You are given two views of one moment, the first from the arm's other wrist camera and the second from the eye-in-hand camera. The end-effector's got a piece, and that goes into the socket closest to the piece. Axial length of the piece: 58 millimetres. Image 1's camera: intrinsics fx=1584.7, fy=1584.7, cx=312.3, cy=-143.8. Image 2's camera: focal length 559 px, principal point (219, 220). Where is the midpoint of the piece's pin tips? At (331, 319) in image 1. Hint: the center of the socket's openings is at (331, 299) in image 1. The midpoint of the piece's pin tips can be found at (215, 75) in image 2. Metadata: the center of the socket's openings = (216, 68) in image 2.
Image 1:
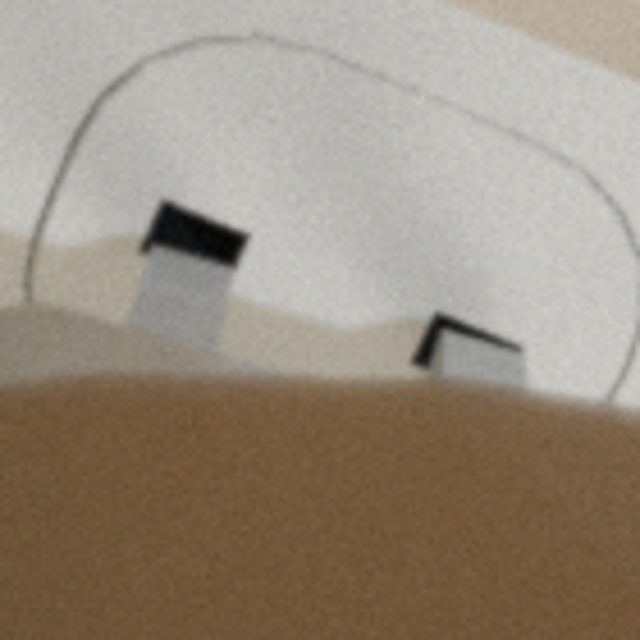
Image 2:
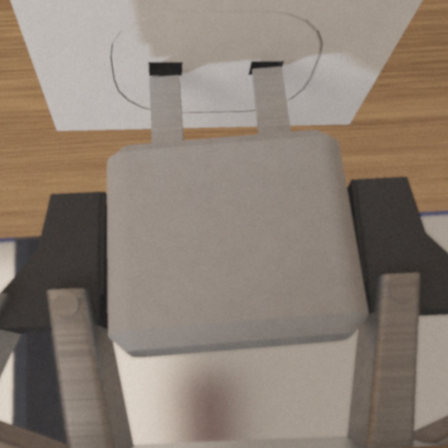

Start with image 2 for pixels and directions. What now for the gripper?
Turn the piece 7° clockwise, as seen from its back end. Then slide it straight in.
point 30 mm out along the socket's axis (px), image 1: (301, 577)
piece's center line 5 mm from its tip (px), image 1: (327, 357)
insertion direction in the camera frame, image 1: [0.07, -0.25, 0.97]
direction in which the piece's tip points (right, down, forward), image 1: [0.07, -0.25, 0.97]
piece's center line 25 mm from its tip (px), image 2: (225, 181)
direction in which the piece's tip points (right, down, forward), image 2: [-0.08, -0.93, 0.35]
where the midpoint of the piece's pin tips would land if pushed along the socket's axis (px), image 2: (215, 67)
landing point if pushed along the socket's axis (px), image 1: (333, 304)
